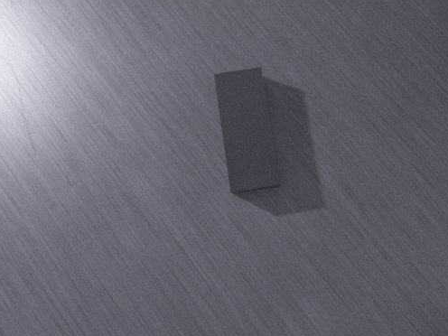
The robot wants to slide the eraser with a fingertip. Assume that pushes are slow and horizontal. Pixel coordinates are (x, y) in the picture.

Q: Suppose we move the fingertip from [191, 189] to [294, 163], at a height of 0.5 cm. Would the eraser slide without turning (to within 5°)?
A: No
